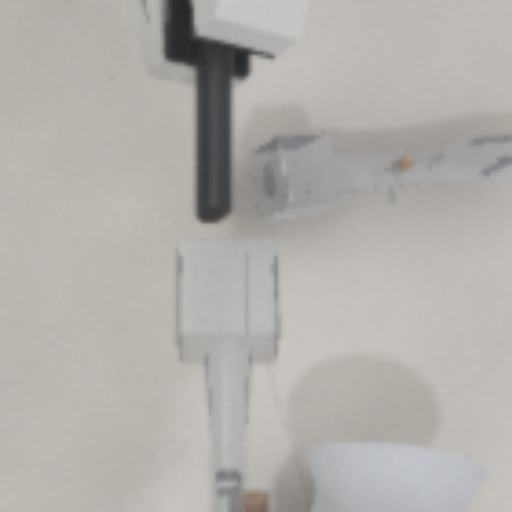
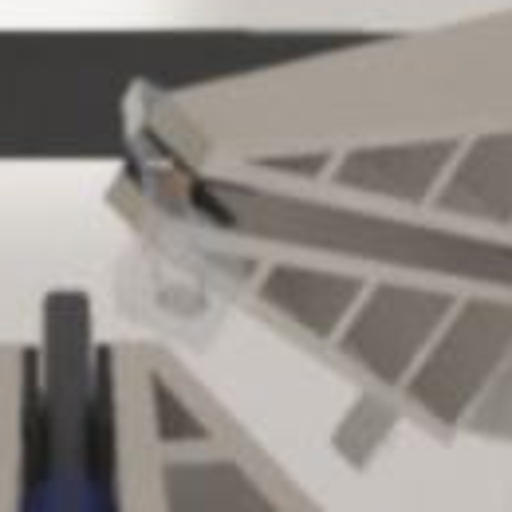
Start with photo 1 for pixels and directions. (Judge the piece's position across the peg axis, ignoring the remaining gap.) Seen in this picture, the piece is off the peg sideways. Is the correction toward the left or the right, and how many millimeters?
Toward the left, 1.8 mm
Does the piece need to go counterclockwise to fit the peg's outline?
No
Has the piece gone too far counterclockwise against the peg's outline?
Yes
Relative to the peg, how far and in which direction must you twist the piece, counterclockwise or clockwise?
Twist it 30° clockwise.
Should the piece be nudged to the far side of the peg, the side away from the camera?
Yes
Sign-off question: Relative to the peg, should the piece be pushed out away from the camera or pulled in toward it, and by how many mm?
Out away from the camera, 14.7 mm
